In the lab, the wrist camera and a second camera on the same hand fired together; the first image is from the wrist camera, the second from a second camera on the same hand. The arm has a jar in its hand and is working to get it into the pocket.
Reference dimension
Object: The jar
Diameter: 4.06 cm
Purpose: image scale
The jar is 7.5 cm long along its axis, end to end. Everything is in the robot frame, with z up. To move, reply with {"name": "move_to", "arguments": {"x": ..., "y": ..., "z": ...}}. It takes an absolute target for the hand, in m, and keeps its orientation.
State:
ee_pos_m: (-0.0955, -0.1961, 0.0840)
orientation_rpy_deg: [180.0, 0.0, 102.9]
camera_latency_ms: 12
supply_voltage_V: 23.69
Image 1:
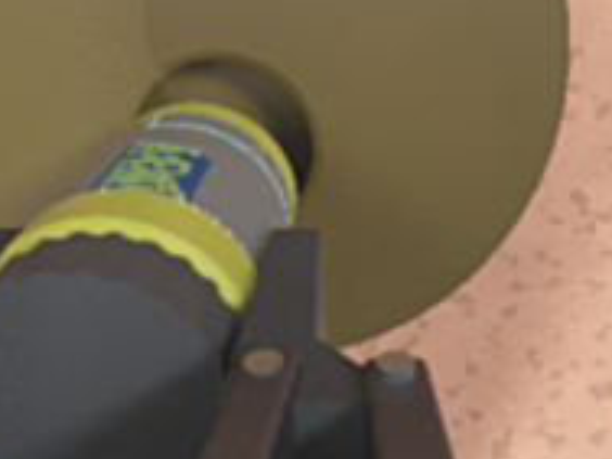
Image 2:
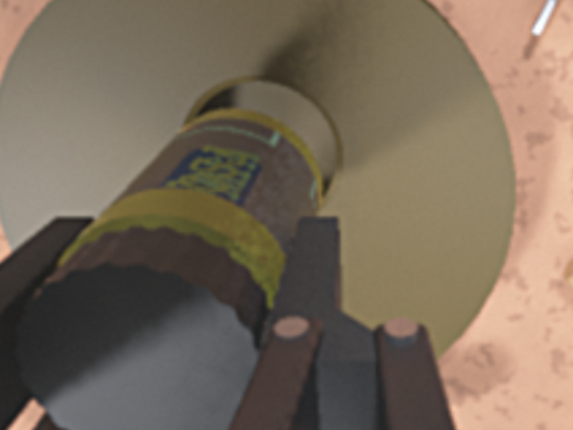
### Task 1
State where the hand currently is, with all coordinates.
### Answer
(-0.0955, -0.1961, 0.0840)

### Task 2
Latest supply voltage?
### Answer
23.69 V

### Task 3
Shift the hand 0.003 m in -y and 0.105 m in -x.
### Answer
{"name": "move_to", "arguments": {"x": -0.2005, "y": -0.1991, "z": 0.0840}}
